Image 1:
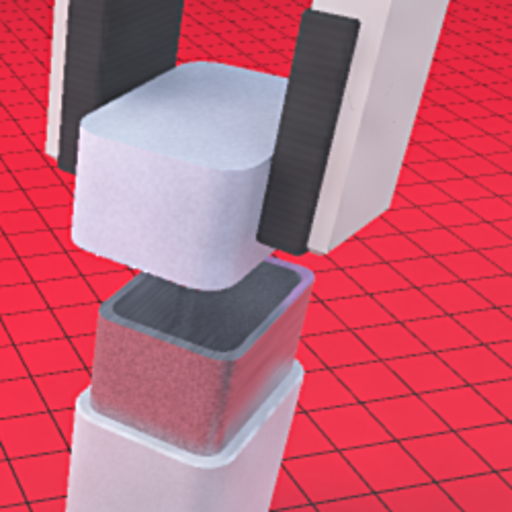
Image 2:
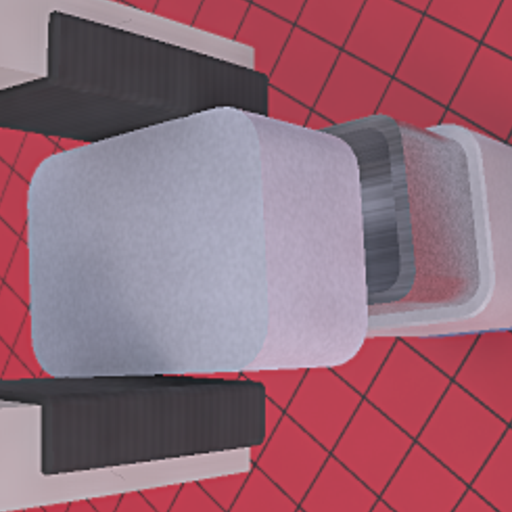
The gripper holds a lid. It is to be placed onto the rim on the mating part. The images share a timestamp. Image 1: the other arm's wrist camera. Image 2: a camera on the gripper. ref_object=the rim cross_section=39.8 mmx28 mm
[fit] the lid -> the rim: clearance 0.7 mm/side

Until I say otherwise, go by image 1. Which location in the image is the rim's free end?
(208, 292)

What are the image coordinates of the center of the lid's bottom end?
(196, 223)

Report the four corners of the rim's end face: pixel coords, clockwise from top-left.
(89, 313), (189, 231), (321, 272), (232, 366)

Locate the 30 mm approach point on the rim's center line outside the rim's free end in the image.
(236, 141)

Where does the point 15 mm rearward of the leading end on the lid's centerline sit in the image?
(208, 147)

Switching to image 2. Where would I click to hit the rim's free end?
(298, 223)

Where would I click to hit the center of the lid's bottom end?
(238, 260)

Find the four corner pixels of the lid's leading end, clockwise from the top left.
(131, 178), (357, 127), (371, 364), (139, 373)

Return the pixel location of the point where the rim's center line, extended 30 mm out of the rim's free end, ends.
(163, 204)

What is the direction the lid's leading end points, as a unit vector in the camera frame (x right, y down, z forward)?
[0.68, -0.02, 0.73]

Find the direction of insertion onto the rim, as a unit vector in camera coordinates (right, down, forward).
[0.68, -0.02, 0.73]

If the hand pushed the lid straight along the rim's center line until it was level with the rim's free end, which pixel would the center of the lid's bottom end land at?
(284, 264)

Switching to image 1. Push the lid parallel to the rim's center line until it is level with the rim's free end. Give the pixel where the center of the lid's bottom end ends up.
(187, 275)

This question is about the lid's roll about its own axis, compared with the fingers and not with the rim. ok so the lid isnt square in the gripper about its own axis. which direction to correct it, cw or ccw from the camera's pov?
cw

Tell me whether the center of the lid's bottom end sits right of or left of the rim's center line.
Left

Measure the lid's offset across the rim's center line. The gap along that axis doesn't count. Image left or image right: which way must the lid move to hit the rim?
Image right

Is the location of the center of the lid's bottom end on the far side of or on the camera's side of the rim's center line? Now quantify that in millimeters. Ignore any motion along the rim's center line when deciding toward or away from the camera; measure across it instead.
5.2 mm to the far side

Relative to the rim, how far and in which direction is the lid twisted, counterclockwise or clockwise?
It's twisted 2° clockwise.

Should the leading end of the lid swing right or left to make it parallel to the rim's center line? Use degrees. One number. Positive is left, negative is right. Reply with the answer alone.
0

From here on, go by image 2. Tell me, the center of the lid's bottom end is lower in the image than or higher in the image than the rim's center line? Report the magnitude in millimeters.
6.6 mm lower

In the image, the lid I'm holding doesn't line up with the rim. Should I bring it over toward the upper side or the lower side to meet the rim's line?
upper
